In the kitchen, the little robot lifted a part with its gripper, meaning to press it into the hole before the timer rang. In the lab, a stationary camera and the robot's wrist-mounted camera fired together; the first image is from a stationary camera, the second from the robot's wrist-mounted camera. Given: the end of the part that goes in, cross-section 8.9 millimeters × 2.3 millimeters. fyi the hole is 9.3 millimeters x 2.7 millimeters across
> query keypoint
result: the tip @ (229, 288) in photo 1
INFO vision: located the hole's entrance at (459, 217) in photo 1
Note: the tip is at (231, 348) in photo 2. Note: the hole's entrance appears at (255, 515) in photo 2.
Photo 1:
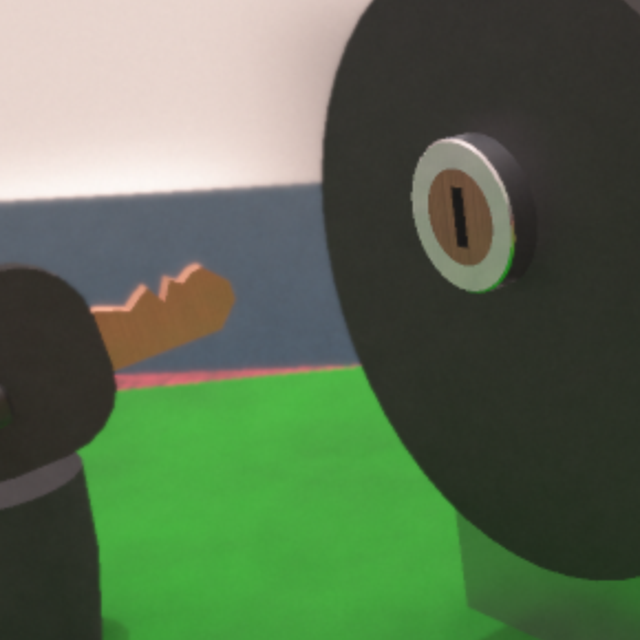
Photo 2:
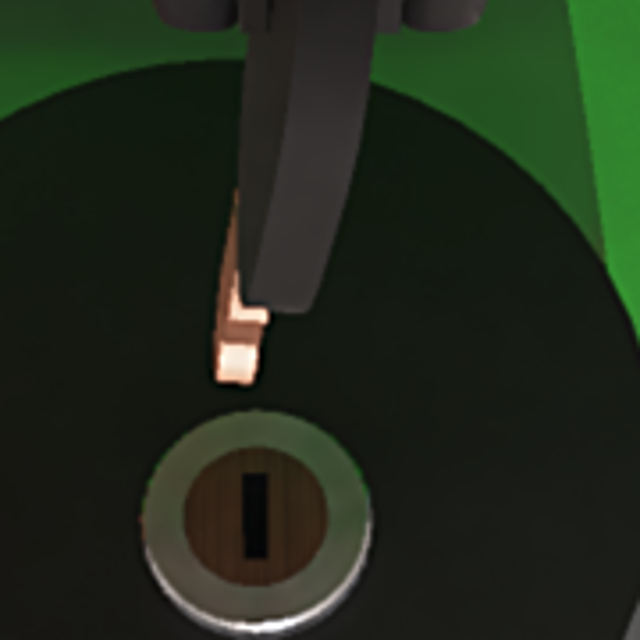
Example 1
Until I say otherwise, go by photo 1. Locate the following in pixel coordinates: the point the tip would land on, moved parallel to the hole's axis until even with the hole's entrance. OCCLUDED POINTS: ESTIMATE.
(460, 223)

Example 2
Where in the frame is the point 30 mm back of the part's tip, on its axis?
(6, 372)

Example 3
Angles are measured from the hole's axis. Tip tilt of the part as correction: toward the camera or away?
As correction, the tip should be tilted 11.7° away from the camera.

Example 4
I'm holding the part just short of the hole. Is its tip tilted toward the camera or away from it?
Toward the camera.

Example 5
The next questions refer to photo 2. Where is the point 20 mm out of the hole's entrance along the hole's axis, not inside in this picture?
(245, 451)

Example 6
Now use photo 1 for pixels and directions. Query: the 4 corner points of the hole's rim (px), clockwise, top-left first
(450, 186), (462, 187), (468, 248), (457, 246)

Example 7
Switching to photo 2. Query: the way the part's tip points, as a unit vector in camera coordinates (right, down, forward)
[-0.17, 0.49, 0.86]

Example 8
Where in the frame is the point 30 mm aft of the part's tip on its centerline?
(295, 56)

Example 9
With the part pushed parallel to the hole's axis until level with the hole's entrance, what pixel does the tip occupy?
(256, 508)

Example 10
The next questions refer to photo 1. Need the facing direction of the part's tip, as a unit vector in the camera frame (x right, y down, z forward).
[0.79, -0.41, 0.45]

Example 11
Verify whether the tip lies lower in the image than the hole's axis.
Yes

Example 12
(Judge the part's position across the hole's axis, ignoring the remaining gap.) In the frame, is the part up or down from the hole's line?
It's down from the line in the frame.
